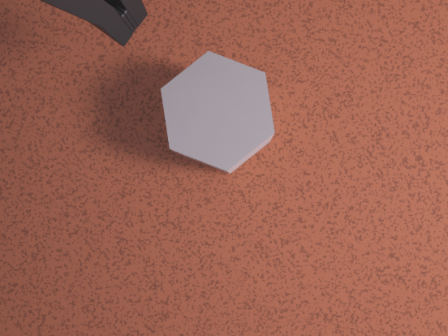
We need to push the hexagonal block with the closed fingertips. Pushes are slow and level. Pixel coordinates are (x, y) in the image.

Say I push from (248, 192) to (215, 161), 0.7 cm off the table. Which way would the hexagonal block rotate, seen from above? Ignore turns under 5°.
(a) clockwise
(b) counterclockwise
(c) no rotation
a
